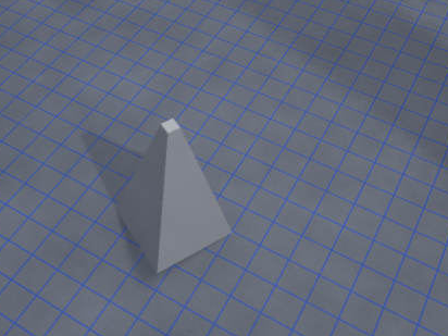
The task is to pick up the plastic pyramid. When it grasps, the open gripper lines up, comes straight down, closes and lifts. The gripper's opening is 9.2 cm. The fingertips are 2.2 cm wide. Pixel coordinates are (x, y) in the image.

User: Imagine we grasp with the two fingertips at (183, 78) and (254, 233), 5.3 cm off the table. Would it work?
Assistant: No
